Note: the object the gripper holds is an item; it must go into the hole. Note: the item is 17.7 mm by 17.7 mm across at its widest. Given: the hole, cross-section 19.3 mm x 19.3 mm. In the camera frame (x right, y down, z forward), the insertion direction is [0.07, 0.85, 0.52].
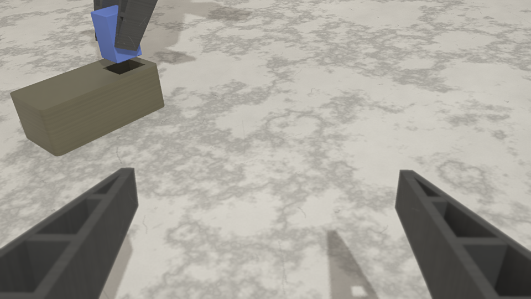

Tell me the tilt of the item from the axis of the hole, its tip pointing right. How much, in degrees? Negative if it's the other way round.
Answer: 0
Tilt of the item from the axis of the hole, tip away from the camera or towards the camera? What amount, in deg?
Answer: 0°
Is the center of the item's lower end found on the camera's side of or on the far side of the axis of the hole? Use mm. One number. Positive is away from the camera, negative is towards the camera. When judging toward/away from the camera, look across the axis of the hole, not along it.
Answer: -1.4
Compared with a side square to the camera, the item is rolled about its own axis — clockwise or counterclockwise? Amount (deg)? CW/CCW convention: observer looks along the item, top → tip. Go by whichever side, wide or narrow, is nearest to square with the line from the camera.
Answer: counterclockwise, 28°
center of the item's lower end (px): (122, 56)
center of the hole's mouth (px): (123, 66)
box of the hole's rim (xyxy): [102, 58, 145, 74]
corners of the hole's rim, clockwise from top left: (102, 68), (127, 58), (145, 64), (119, 74)
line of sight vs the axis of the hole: 70°
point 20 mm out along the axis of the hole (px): (116, 35)
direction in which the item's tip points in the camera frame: [0.07, 0.85, 0.52]
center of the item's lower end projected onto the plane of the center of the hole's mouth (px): (124, 67)
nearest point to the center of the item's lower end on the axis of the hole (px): (121, 55)
